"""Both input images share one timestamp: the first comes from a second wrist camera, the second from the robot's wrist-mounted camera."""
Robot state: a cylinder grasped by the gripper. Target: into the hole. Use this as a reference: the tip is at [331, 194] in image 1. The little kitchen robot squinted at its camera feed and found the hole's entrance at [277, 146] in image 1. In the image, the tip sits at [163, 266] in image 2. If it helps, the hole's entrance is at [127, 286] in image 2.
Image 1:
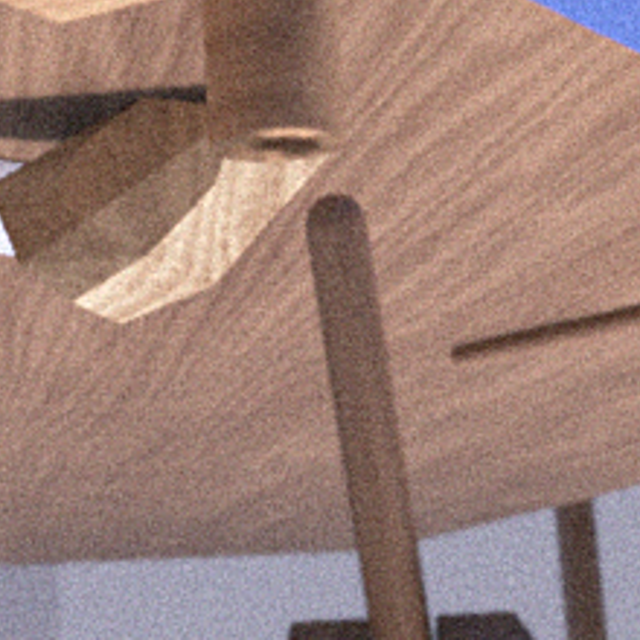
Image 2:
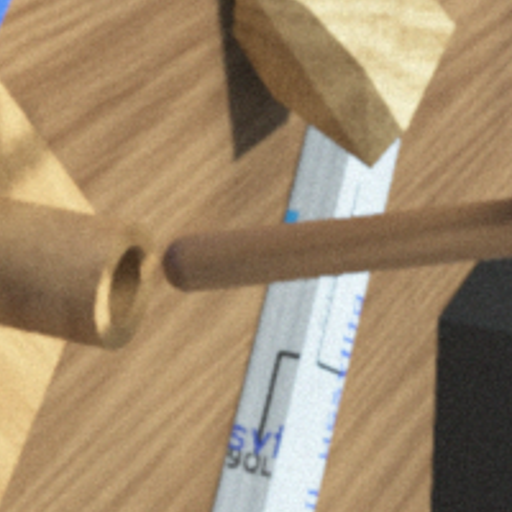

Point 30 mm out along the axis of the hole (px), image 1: [298, 512]
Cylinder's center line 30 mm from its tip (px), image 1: [387, 547]
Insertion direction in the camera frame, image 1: [-0.05, -0.94, 0.33]
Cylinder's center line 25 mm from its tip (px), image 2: [439, 235]
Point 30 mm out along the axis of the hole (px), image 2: [434, 349]
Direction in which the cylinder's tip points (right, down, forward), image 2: [-0.99, 0.12, 0.02]
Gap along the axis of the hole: 5 mm
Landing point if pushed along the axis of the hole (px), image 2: [116, 257]
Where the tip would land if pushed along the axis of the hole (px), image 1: [327, 139]
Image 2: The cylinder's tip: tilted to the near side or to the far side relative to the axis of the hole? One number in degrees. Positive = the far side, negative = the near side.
-12.5
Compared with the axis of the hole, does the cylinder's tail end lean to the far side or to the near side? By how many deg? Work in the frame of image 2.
Far side, 12.5 degrees
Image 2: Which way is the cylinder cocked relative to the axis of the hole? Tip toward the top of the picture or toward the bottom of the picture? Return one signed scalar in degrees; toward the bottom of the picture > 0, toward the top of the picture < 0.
17.3
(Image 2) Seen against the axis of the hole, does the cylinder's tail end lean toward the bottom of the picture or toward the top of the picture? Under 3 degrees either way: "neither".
Up
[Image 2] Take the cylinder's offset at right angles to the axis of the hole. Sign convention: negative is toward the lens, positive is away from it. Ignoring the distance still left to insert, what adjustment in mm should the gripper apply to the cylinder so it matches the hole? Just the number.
4
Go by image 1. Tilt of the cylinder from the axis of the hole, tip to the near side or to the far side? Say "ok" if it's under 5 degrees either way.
Near side
